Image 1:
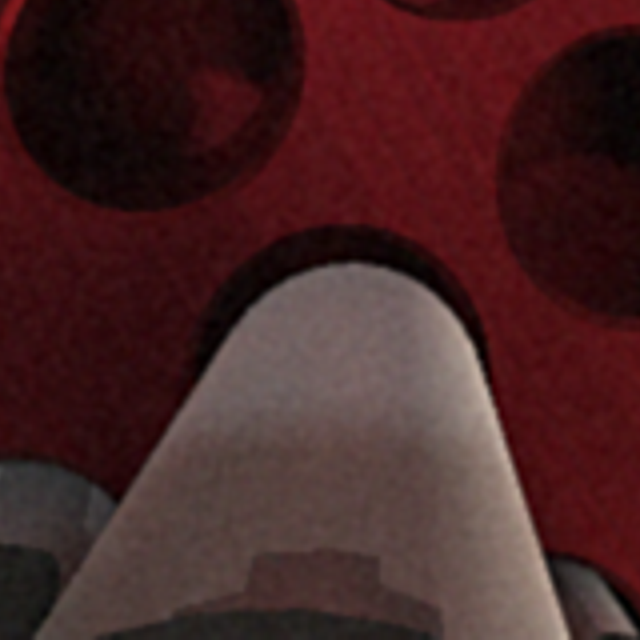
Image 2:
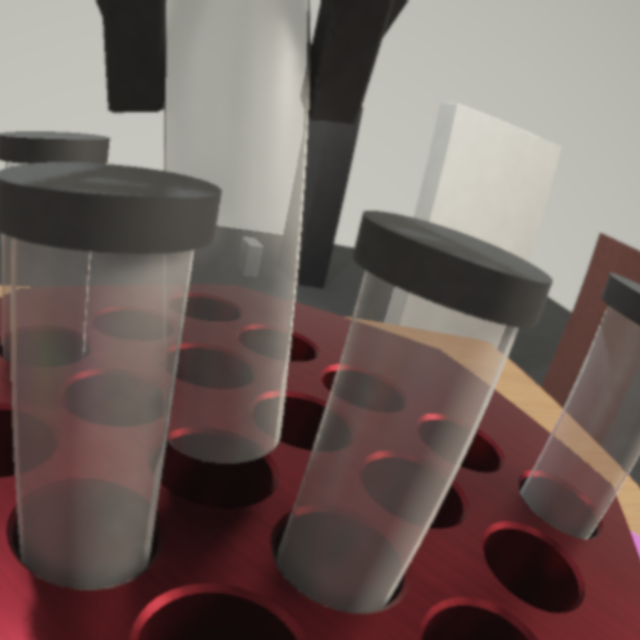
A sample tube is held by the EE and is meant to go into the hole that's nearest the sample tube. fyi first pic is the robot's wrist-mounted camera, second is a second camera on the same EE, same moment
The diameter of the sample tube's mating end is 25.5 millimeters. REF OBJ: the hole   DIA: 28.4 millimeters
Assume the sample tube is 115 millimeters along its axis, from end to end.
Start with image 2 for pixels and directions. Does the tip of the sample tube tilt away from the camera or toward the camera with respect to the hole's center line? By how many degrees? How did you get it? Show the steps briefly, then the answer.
If it were straight, the sample tube would be seen about 58° from end-on
It's seen about 59° from end-on
Its back end leans 59 - 58 = 1° away from the camera, so its tip points toward the camera
Final answer: Toward, 1°
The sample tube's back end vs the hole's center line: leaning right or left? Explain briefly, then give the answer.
Tip at (221, 433)
50 mm back along its center line: (232, 202)
If it were straight, that would be at (266, 207)
The difference has a component of 34.1 px left
At about 5.47 px/mm, that's 34.1 / 5.47 = 6.2 mm
Its back end leans asin(6.2 / 50) = 7° that way, so its tip points right
Final answer: Left
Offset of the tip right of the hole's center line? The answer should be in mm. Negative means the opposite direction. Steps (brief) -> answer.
Tip at (221, 433), hole at (214, 464)
Gap along the axis ≈ 8.5 mm
Pushed straight in, it lands at (215, 464)
Its miss has a component of 0.5 px right
Scale that way ≈ 4.37 px/mm
Offset = 0.5 / 4.37 = 0.1 mm
Final answer: +0.1
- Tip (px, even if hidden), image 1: (346, 411)
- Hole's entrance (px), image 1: (337, 388)
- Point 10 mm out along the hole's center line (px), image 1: (346, 415)
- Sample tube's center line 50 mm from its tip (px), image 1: (324, 578)
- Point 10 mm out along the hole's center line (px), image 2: (222, 427)
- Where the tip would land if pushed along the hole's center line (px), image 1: (338, 388)
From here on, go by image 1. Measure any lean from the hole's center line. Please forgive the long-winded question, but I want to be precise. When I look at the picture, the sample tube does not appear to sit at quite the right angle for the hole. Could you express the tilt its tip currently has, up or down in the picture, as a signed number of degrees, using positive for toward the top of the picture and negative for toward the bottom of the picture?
-3°
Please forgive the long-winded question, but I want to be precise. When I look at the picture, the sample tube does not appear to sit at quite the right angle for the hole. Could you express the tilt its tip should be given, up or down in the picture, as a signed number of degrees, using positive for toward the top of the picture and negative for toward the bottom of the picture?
+3°
